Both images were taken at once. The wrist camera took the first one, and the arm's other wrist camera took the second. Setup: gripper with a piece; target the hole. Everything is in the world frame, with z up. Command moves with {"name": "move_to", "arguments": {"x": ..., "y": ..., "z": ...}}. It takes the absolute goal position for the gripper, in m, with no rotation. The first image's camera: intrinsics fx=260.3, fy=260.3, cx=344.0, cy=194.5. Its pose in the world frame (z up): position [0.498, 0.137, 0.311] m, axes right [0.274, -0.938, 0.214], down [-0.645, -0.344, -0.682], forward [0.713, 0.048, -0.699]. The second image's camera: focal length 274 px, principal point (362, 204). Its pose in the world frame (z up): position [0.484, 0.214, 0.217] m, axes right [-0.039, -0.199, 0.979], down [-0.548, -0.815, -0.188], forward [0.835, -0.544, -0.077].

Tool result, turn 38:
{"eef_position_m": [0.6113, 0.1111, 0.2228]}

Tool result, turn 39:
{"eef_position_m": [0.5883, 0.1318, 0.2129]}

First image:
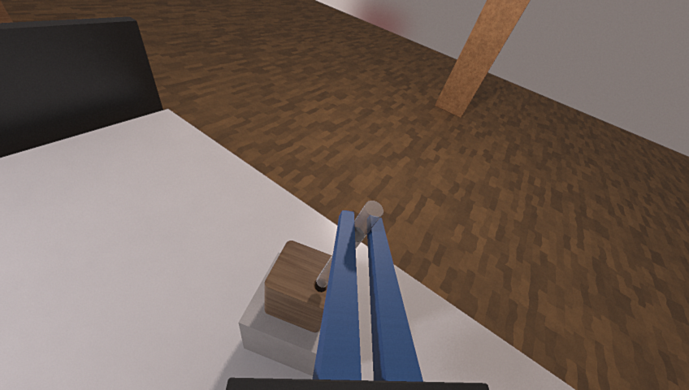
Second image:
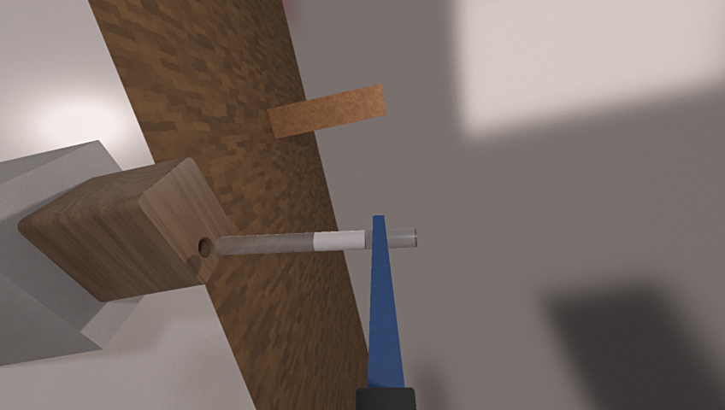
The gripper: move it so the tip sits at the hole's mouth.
{"name": "move_to", "arguments": {"x": 0.5889, "y": 0.1316, "z": 0.2052}}

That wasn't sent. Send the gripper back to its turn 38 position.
{"name": "move_to", "arguments": {"x": 0.6113, "y": 0.1111, "z": 0.2228}}

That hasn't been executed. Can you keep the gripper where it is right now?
{"name": "move_to", "arguments": {"x": 0.5883, "y": 0.1318, "z": 0.2129}}
